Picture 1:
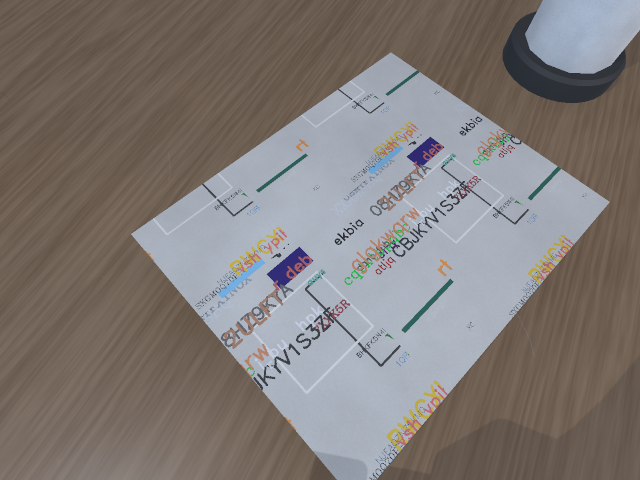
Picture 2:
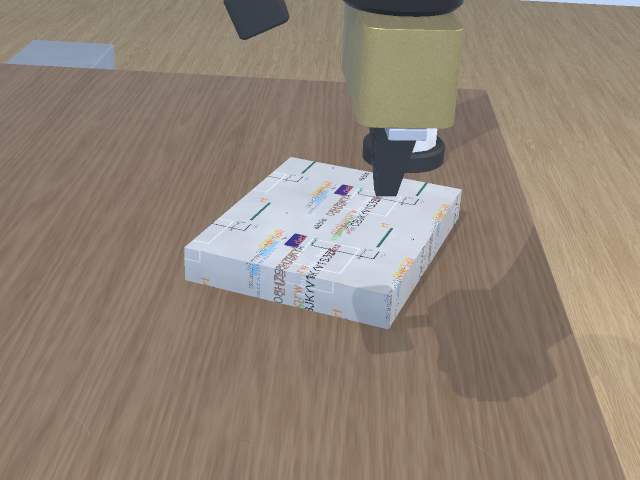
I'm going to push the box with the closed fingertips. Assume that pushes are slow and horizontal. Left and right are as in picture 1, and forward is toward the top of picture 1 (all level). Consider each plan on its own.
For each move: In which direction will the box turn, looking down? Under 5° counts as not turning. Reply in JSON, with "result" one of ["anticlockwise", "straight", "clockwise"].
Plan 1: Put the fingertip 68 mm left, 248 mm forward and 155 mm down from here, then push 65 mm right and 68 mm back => {"result": "anticlockwise"}
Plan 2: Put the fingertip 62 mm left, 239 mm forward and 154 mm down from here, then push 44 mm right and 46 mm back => {"result": "anticlockwise"}
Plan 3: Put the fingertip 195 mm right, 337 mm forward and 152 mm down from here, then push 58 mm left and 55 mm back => {"result": "straight"}
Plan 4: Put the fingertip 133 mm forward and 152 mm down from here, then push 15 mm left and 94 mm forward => {"result": "clockwise"}
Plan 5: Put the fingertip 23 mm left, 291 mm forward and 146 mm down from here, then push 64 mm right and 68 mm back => {"result": "anticlockwise"}
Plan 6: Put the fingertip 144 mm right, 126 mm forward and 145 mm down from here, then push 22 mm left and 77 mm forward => {"result": "anticlockwise"}
